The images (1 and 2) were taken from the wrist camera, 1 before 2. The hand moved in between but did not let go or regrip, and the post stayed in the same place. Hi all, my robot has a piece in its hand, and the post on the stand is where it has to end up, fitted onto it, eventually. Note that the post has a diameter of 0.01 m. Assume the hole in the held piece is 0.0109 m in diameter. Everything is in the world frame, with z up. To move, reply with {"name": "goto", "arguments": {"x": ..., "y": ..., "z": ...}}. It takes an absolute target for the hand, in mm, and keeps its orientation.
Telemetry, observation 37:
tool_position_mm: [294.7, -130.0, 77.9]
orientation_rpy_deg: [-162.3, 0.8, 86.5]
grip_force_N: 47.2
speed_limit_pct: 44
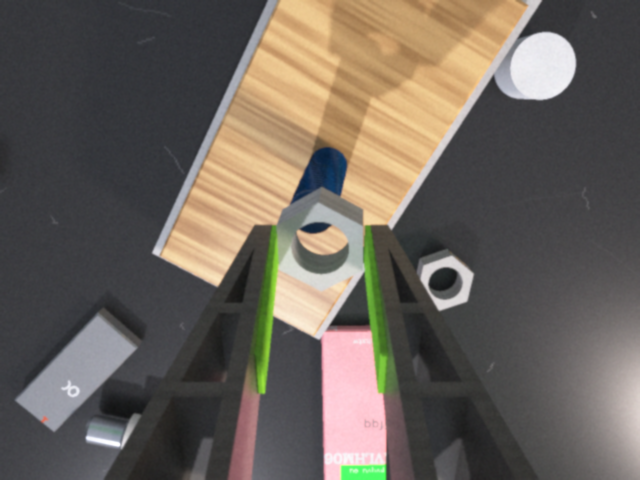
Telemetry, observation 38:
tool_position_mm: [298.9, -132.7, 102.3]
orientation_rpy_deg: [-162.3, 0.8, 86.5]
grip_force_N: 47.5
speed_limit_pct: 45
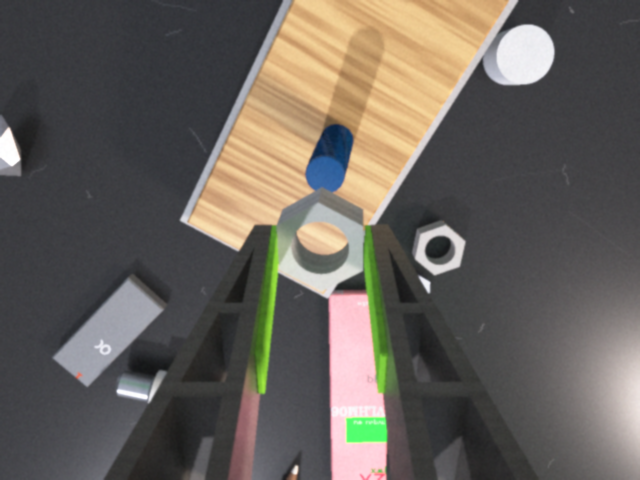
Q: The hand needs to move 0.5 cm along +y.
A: {"name": "goto", "arguments": {"x": 298.9, "y": -127.7, "z": 102.3}}
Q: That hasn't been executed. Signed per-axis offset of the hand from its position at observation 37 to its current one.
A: [4.2, -2.7, 24.4]
